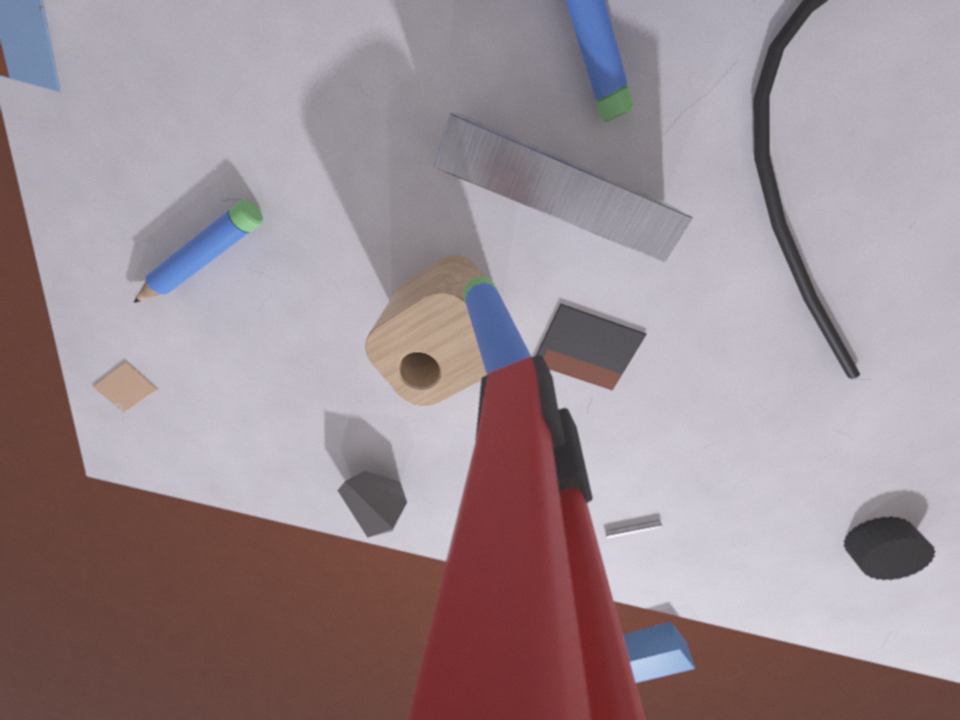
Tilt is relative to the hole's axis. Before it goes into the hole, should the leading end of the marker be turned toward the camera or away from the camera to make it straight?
toward
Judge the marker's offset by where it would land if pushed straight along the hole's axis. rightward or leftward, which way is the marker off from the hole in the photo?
rightward
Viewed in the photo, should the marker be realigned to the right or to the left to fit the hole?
Left
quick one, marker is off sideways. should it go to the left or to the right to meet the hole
to the left
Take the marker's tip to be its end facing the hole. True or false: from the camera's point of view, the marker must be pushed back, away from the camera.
True
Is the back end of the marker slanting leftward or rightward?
It slants rightward.
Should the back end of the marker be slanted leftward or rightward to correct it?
It should be slanted leftward.
